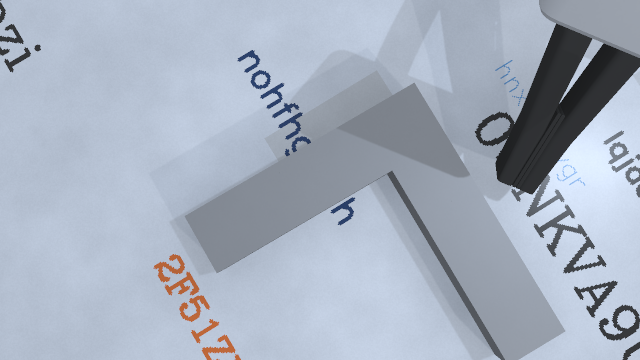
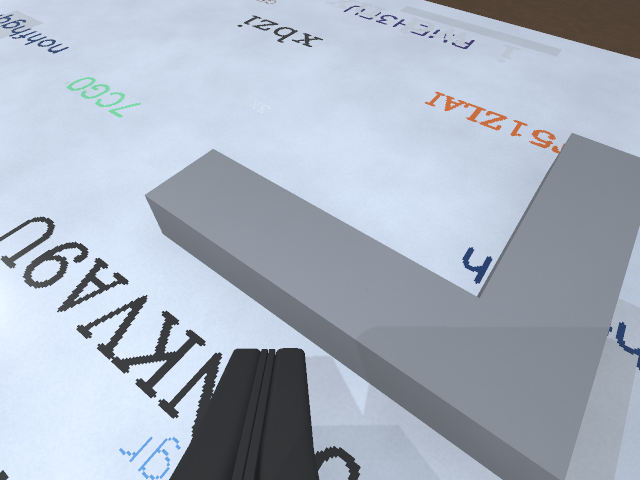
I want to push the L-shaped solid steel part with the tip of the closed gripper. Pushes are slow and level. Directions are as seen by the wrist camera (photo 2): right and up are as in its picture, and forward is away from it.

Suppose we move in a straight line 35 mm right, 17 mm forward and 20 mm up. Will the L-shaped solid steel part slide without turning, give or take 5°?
Yes

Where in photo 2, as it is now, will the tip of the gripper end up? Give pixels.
[398, 290]

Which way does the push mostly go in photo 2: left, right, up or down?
right

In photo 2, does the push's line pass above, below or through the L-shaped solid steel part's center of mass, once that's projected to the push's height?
Through it

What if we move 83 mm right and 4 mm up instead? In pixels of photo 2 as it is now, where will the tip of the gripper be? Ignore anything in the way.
[612, 367]

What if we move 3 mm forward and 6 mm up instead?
[271, 353]
